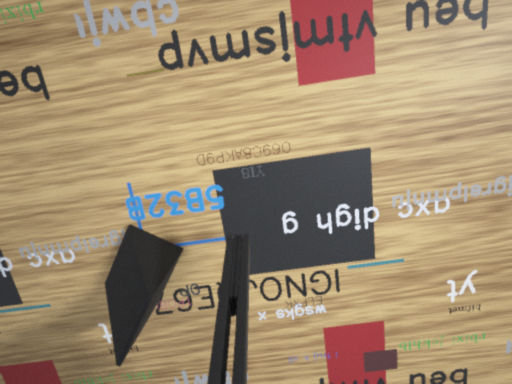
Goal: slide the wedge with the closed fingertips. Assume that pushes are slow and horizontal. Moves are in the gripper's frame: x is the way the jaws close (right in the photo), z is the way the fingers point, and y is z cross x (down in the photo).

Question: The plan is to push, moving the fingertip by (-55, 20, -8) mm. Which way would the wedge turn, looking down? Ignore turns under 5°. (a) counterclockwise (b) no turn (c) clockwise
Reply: a

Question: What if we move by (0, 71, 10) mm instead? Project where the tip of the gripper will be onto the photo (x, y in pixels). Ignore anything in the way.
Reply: (246, 308)

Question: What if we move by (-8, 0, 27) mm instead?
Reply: (227, 209)
